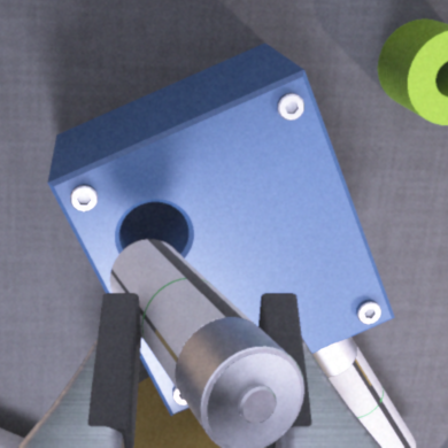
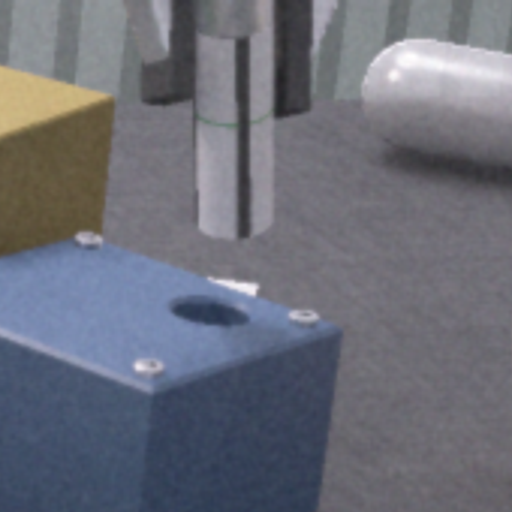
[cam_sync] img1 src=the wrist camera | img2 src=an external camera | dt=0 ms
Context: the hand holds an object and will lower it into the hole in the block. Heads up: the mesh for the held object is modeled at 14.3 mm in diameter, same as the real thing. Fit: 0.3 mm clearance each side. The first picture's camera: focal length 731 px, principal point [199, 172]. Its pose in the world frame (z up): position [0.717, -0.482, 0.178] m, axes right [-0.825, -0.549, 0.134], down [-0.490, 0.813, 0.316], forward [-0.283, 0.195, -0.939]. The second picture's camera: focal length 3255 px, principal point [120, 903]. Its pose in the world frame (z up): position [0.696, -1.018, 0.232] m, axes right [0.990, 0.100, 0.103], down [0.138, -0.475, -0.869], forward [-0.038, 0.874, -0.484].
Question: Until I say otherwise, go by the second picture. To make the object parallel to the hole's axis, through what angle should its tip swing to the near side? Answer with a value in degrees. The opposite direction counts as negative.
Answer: 12
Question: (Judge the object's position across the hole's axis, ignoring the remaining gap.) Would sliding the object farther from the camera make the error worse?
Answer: Yes
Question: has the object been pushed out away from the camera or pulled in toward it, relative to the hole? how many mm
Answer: pushed out away from the camera, 2.0 mm
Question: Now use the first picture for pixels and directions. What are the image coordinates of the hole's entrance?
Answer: [154, 236]
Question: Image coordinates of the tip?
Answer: [146, 275]
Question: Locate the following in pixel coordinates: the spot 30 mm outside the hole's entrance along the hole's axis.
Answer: [167, 305]
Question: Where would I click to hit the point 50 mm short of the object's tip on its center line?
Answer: [255, 401]
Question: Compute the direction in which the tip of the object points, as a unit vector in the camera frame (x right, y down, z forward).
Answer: [-0.34, -0.19, 0.92]
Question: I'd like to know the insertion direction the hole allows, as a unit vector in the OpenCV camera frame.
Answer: [-0.13, -0.32, 0.94]
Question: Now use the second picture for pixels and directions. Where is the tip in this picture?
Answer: [233, 221]
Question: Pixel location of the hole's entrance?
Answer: [211, 310]
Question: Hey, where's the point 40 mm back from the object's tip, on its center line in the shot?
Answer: [231, 18]
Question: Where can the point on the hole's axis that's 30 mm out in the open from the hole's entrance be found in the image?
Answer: [230, 152]
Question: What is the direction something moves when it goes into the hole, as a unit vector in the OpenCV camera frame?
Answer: [-0.10, 0.87, 0.48]
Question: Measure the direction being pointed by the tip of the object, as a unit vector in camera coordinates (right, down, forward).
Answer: [0.03, 0.76, 0.65]
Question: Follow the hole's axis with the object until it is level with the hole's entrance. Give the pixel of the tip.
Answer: [223, 308]
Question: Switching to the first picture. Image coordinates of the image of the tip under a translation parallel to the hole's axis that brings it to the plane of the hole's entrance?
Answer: [141, 239]
